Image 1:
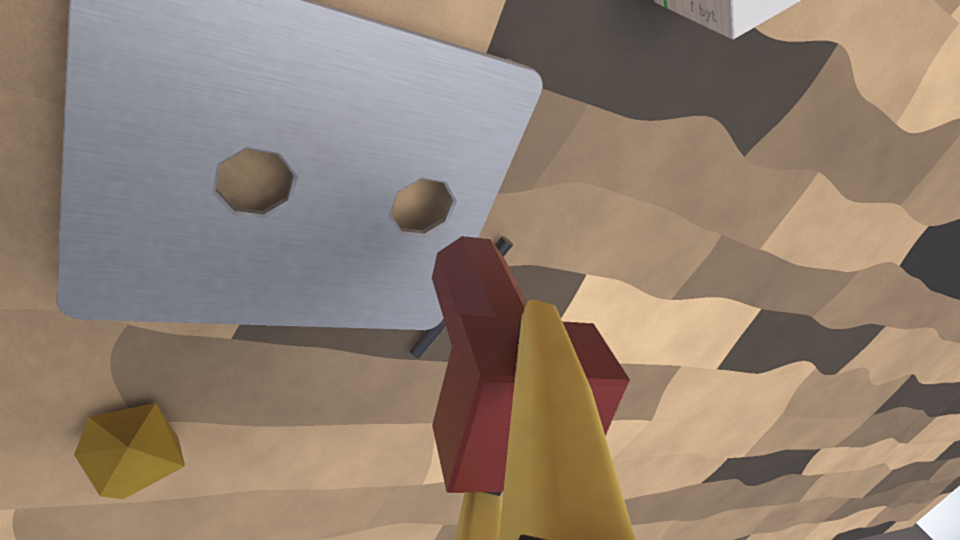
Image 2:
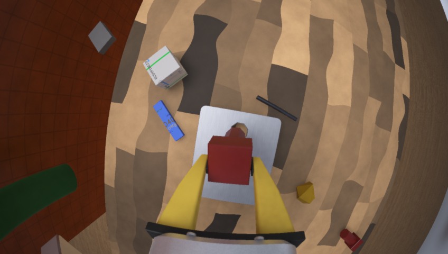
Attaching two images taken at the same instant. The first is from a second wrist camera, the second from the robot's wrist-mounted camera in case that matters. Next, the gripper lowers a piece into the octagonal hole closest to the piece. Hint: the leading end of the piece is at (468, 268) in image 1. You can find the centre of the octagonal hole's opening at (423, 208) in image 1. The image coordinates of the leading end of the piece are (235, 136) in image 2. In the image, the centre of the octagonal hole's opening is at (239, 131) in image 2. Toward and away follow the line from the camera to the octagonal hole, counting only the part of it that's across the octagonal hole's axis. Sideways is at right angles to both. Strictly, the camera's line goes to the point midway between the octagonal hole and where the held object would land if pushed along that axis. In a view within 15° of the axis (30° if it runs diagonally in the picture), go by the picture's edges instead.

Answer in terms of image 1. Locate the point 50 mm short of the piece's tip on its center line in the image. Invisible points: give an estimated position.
(510, 372)
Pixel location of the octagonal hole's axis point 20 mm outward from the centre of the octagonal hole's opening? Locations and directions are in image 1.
(441, 238)
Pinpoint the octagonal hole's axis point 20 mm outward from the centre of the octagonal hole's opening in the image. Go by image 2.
(239, 132)
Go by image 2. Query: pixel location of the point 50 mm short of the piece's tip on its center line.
(231, 154)
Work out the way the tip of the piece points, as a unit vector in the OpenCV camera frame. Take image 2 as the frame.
[0.14, -0.25, 0.96]
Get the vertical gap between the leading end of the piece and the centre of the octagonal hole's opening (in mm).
47.0 mm
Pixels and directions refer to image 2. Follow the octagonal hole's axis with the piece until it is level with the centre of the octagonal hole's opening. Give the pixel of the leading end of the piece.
(234, 132)
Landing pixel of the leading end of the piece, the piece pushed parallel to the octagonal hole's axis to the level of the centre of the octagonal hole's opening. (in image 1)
(421, 193)
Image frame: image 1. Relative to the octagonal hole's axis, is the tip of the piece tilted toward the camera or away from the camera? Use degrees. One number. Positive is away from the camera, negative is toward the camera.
+11
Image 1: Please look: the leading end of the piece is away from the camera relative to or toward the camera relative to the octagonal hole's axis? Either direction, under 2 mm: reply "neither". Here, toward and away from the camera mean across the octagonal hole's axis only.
Toward
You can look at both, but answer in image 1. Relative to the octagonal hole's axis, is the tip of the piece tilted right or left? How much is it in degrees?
Right, 5°
